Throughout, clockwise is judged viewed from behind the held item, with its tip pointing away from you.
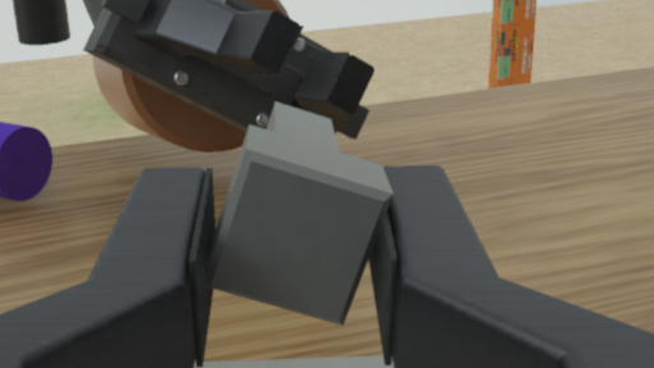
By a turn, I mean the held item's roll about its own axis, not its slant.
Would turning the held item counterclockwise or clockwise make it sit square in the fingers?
counterclockwise
